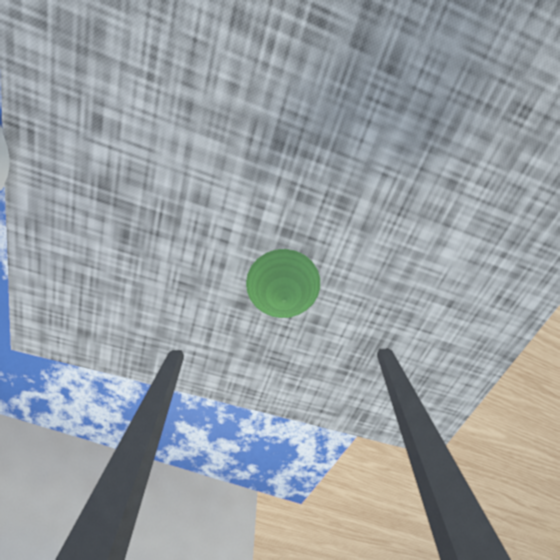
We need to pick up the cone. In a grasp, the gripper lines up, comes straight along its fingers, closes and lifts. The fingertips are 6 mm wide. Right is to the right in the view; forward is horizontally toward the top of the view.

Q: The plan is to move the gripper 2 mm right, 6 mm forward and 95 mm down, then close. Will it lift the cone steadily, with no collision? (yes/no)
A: no

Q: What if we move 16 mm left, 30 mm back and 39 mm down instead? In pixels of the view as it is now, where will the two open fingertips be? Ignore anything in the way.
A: [185, 354] and [328, 353]

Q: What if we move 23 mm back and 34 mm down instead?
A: [205, 349] and [354, 348]

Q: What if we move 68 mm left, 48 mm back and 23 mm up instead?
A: [40, 464] and [241, 463]
